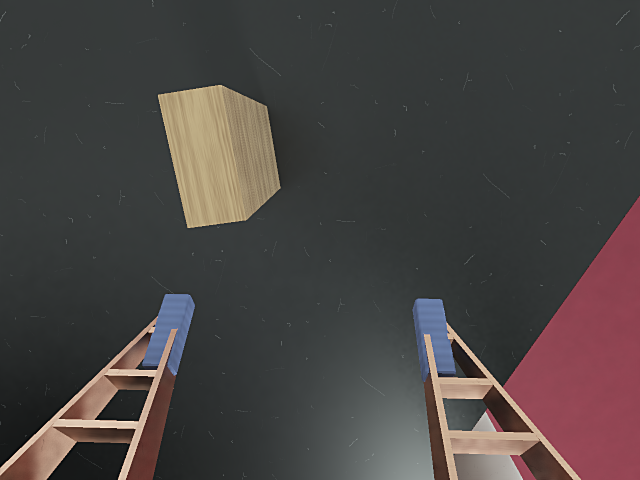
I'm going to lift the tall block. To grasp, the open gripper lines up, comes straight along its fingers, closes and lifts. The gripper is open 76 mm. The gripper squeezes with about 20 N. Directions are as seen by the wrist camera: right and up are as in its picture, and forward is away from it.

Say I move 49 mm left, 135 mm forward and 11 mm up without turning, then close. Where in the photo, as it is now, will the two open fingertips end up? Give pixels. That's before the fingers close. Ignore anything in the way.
(182, 255) and (294, 256)

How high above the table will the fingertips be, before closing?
50 mm

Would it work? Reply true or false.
false
